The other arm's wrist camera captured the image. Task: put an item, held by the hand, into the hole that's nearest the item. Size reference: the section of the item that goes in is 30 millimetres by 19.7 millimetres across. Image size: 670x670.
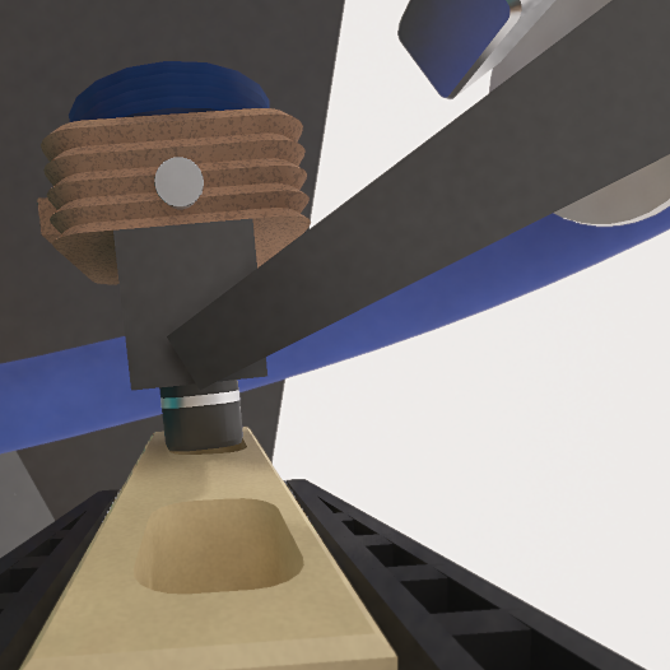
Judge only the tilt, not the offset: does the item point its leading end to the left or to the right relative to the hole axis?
right
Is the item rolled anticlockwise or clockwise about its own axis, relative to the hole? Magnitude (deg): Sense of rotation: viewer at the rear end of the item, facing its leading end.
anticlockwise, 1.2°
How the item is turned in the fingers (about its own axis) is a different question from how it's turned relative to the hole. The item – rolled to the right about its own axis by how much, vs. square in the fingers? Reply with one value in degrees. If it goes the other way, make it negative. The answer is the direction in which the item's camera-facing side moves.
1.3
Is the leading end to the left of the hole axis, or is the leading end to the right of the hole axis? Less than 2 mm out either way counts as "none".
none
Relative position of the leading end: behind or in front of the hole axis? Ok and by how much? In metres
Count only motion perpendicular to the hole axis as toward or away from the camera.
in front, 0.0023 m
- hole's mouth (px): (207, 441)
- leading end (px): (204, 440)
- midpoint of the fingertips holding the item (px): (188, 360)
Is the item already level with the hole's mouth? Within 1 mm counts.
yes
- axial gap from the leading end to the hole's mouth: 0.0010 m
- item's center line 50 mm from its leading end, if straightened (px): (194, 251)
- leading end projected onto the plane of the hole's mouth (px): (204, 443)
